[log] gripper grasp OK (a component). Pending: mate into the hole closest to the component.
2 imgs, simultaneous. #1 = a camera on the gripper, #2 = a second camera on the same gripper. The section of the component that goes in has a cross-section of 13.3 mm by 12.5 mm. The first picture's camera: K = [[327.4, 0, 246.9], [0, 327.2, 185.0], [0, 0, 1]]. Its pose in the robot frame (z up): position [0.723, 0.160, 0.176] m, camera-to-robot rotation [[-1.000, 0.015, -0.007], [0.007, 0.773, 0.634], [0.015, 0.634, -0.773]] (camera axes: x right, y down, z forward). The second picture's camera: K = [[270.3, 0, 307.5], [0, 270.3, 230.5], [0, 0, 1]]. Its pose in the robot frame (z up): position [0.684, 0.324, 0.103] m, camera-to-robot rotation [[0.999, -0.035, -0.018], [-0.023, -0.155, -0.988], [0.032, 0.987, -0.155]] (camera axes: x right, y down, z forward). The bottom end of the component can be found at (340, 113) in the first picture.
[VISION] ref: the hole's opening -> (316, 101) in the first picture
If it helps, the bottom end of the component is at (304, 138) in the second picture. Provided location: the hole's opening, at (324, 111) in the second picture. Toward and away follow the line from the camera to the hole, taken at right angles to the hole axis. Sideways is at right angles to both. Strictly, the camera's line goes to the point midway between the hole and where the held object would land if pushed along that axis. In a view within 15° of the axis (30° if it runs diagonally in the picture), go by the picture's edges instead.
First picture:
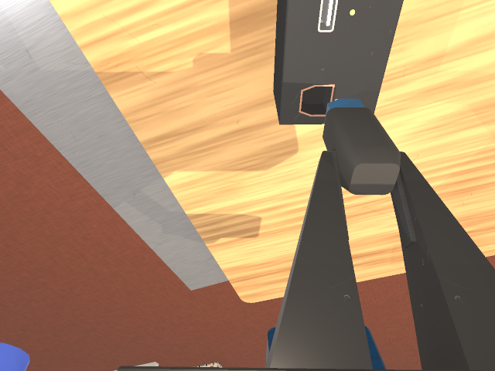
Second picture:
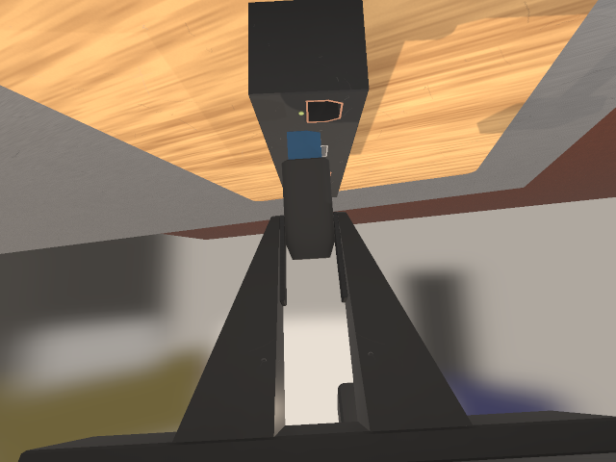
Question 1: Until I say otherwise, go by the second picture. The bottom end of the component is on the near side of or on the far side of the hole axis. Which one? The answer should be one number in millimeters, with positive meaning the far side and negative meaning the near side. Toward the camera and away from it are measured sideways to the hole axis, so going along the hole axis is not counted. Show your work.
The second picture: tip at (304, 138), hole at (324, 111)
The first picture: tip at (340, 113), hole at (316, 101)
Let g be the gap along the axis, d the offset away from the second picture's camera, and s the offset to the right in the second picture
s ≈ -8.4 mm
In the second picture it looks 9.1 mm out along the axis: 0.84 g + 0.54 d + 0.02 s = 9.1
In the first picture it looks 8.9 mm out along the axis: 0.46 g - 0.8 d - 0.38 s = 8.9
Solving: g = 11.4 mm, d = -0.6 mm
So: -0.6

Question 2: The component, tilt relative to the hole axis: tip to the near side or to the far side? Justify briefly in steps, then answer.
If it were straight, the component would be seen about 62° from end-on
It's seen about 64° from end-on
Its back end leans 64 - 62 = 2° to the far side, so its tip points to the near side
So: Near side

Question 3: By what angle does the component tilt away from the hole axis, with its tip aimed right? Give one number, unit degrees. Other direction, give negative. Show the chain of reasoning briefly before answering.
Tip at (304, 138)
30 mm back along its center line: (308, 213)
If it were straight, that would be at (306, 212)
The difference has a component of 2.1 px right
At about 2.63 px/mm, that's 2.1 / 2.63 = 0.8 mm
Its back end leans asin(0.8 / 30) = 2° that way, so its tip points left
So: -2
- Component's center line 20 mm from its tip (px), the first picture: (352, 136)
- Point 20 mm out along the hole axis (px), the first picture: (324, 122)
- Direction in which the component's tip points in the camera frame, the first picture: [0.01, -0.60, 0.80]
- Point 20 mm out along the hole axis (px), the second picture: (326, 158)
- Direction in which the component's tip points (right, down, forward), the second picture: [-0.06, -0.99, 0.12]
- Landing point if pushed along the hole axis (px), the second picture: (303, 112)
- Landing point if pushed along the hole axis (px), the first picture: (334, 101)
